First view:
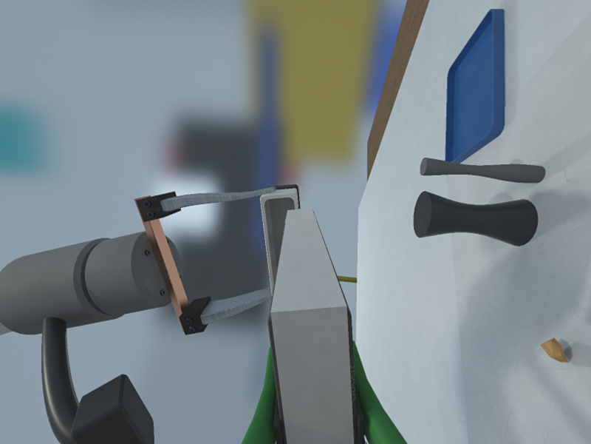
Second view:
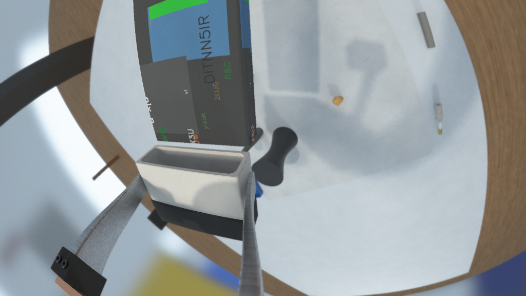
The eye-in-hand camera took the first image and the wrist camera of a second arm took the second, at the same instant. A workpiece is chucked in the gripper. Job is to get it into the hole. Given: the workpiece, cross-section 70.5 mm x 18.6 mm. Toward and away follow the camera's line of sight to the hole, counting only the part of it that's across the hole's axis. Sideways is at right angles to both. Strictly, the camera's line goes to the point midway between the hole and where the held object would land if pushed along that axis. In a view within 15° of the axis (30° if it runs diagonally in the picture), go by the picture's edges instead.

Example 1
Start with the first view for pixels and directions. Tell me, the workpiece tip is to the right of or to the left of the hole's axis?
Right
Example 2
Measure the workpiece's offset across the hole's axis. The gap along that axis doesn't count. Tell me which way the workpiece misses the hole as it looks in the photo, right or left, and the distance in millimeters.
Right, 14.7 millimeters
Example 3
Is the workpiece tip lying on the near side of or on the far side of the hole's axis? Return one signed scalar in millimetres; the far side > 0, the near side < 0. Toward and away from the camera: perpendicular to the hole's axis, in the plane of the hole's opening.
4.9
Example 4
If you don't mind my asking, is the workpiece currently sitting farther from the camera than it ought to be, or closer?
farther
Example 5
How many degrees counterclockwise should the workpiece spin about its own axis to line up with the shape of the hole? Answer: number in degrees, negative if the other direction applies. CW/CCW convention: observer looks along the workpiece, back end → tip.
0
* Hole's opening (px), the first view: (283, 247)
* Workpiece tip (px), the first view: (304, 258)
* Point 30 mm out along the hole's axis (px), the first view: (281, 262)
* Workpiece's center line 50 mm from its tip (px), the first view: (307, 291)
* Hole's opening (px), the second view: (186, 157)
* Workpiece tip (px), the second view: (202, 137)
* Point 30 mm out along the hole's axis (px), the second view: (175, 113)
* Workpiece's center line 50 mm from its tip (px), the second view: (190, 60)
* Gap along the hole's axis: 8.0 mm
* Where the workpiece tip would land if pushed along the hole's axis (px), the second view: (205, 147)
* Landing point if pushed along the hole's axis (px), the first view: (303, 254)
